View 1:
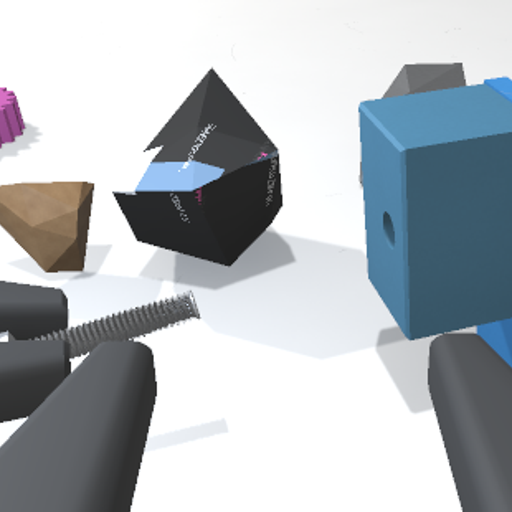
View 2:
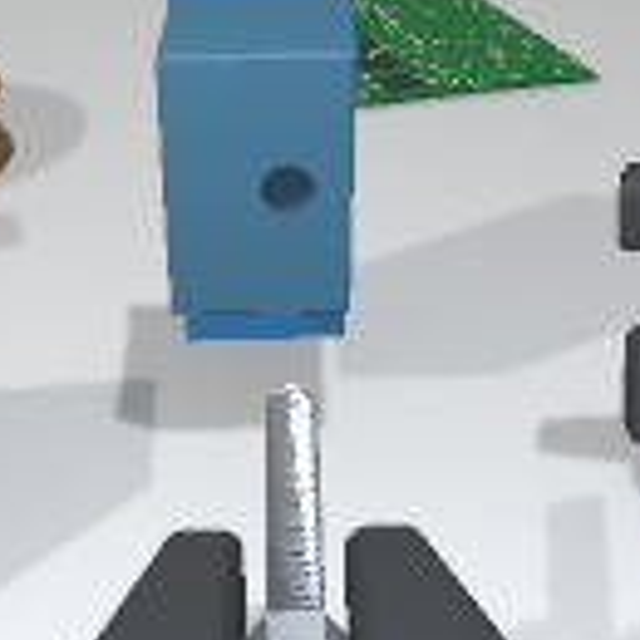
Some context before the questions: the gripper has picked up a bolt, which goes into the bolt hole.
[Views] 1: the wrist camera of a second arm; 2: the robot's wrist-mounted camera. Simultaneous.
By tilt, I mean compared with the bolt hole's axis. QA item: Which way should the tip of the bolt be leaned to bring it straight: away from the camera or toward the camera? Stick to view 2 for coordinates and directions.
The tip should be leaned 7° away from the camera.
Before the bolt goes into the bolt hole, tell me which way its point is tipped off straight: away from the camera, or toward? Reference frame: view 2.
Toward
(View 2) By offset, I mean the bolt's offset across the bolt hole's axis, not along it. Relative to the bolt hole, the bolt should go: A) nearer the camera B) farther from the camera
A
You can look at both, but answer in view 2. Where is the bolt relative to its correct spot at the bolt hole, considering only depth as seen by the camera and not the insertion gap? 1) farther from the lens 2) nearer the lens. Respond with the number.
1
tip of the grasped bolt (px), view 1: x=195, y=304
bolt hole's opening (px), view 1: x=388, y=230
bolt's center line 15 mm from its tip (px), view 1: x=115, y=329
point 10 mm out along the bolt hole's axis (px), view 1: x=338, y=240
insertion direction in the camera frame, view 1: [0.94, -0.21, 0.25]
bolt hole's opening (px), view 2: x=288, y=189
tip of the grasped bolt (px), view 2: x=291, y=403
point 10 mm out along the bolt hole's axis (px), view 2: x=288, y=224
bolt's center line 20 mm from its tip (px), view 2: x=293, y=539
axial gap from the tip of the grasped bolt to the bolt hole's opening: 0.0382 m
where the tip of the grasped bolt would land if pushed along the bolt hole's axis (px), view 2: x=287, y=239
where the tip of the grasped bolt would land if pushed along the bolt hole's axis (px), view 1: x=390, y=265
